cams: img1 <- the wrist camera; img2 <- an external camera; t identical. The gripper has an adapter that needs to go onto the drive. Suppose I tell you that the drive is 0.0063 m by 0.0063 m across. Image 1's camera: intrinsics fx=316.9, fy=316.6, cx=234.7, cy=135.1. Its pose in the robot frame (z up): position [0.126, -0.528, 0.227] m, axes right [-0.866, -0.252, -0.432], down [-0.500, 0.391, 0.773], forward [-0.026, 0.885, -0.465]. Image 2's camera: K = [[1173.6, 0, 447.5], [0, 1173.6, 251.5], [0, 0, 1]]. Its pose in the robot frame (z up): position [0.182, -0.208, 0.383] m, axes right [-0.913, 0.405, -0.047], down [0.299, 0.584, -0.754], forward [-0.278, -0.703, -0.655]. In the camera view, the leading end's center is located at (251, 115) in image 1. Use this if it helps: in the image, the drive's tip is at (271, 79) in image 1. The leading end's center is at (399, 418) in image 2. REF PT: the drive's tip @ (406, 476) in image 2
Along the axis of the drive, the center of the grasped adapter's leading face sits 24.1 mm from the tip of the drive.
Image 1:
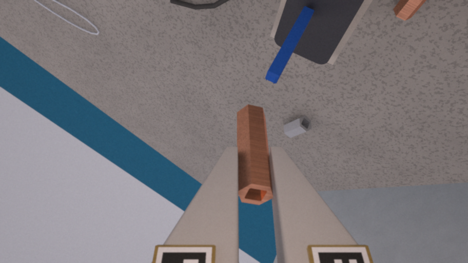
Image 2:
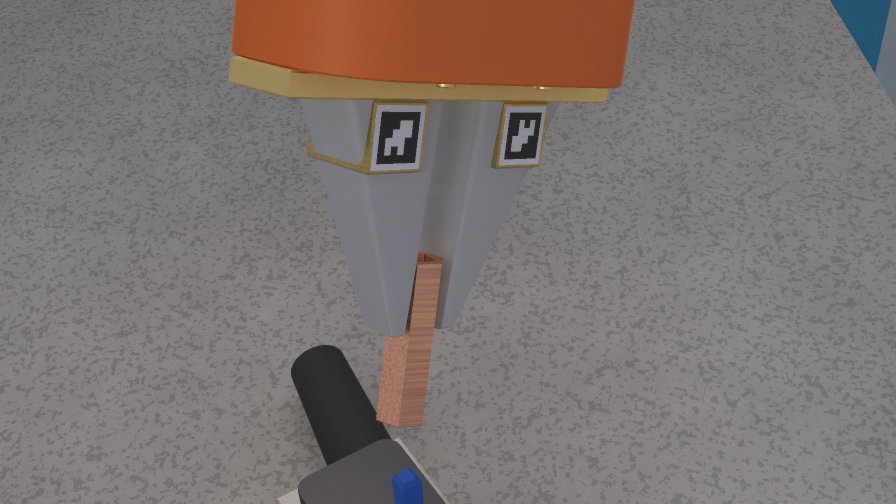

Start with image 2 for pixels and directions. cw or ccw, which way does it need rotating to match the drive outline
ccw
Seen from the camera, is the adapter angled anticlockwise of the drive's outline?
No
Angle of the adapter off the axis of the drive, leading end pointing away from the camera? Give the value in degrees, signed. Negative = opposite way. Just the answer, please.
-26
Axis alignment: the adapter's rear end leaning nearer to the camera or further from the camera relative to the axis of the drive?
further
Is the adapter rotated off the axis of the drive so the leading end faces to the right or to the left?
left
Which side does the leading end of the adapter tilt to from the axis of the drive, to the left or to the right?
left
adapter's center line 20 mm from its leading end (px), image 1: (253, 146)
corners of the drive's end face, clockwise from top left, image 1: (267, 73), (277, 78), (274, 84), (265, 80)
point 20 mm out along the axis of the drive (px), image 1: (254, 108)
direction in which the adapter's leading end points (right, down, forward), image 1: [0.00, -0.71, 0.71]
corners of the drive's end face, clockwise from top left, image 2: (393, 474), (409, 466), (419, 478), (402, 486)
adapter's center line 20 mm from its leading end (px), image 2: (408, 346)
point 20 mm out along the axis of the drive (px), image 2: (400, 428)
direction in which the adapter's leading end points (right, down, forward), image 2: [-0.12, 0.96, 0.23]
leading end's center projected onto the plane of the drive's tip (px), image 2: (406, 476)
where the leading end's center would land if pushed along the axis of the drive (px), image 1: (271, 79)
